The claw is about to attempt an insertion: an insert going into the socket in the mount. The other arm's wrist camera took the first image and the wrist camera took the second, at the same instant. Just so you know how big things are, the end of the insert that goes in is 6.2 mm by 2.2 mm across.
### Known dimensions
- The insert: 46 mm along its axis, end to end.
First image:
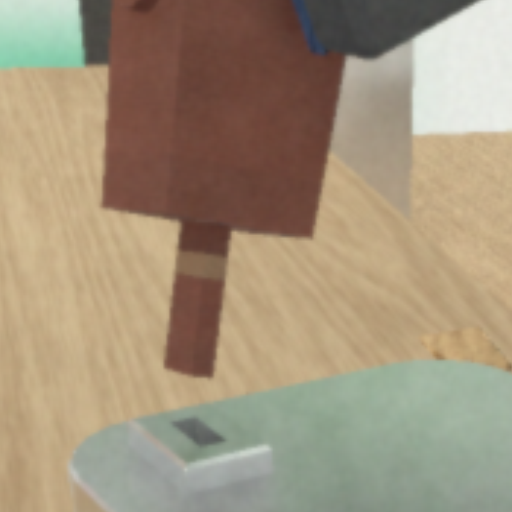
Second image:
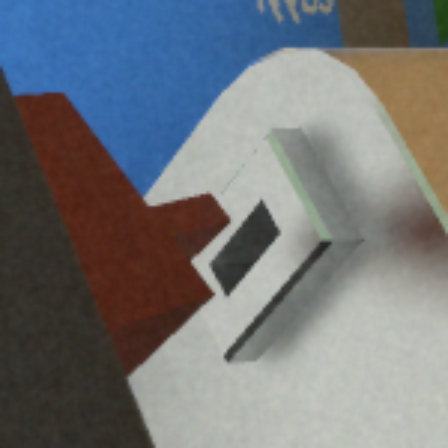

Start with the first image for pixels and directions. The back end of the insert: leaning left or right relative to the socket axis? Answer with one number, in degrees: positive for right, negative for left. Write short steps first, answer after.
Leading end at x=188, y=373
30 mm back along its center line: x=227, y=37
If it were straight, that would be at x=166, y=30
The difference has a component of 62.9 px right
At about 11.87 px/mm, that's 62.9 / 11.87 = 5.3 mm
Its back end leans asin(5.3 / 30) = 10° that way, so its leading end points left
Answer: 10

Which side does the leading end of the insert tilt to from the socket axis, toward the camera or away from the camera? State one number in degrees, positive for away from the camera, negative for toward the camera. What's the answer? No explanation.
-17

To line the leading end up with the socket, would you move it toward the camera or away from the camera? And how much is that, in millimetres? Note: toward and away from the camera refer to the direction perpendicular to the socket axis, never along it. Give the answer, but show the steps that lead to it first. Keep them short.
The first image: leading end at x=188, y=373, socket at x=198, y=431
The second image: leading end at x=191, y=237, socket at x=244, y=249
Let g be the gap along the axis, d the offset away from the first image's camera, and s the offset to the right in the first image
s ≈ -0.6 mm
In the first image it looks 5.4 mm out along the axis: 0.92 g + 0.4 d = 5.4
In the second image it looks 3.1 mm out along the axis: 0.77 g - 0.63 d - 0.13 s = 3.1
Solving: g = 5.2 mm, d = 1.6 mm
Answer: 1.6 mm toward

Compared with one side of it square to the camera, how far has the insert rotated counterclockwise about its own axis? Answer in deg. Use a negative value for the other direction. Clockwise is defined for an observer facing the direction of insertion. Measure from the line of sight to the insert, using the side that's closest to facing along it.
25

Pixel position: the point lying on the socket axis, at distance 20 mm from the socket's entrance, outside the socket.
x=185, y=219

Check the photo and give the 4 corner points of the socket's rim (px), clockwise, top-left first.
x=169, y=422, x=195, y=416, x=227, y=440, x=200, y=447

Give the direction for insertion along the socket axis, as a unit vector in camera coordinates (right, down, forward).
[-0.03, 0.88, 0.47]

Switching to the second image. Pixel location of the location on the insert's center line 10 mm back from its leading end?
x=98, y=262

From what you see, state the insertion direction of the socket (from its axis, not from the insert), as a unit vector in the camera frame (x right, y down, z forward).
[0.87, -0.09, 0.49]

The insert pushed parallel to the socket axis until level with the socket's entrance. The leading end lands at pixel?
x=257, y=234

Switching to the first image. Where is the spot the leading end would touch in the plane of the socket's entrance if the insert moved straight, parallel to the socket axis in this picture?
x=191, y=425

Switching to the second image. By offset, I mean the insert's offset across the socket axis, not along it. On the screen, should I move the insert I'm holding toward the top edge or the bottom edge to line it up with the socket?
bottom

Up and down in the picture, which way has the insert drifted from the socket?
Up
